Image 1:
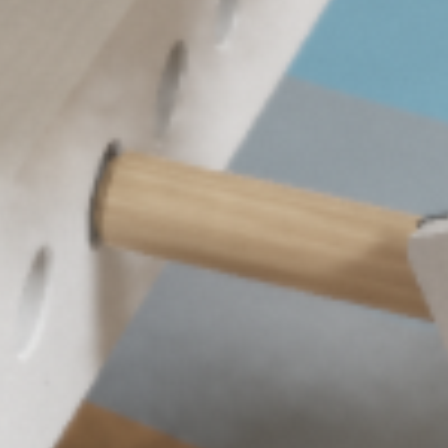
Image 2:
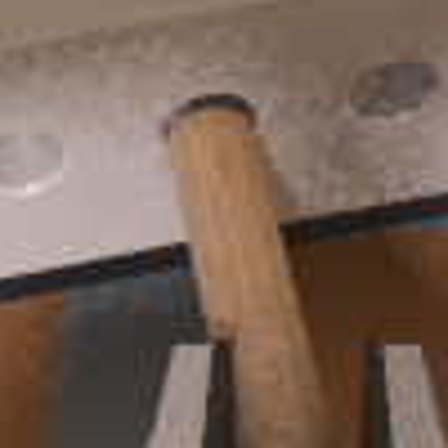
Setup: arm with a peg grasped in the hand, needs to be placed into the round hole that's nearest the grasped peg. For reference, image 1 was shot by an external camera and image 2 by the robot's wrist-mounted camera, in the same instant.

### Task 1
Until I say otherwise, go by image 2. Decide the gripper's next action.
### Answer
It's lined up and straight, so push it straight in.
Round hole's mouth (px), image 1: (105, 194)
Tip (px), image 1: (106, 195)
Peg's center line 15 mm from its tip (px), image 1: (305, 241)
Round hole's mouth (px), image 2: (209, 127)
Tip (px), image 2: (207, 128)
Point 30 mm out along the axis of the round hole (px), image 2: (286, 438)
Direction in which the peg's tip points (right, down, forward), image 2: [-0.22, -0.85, 0.48]
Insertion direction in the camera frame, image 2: [-0.22, -0.85, 0.48]
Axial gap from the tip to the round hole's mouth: 0.2 mm
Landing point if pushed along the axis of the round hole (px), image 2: (207, 127)
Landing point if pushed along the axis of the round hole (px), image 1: (104, 194)

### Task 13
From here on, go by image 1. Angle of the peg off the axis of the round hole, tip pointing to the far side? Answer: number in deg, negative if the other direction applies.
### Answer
0

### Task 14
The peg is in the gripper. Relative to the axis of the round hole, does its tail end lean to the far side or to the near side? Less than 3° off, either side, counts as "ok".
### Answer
ok
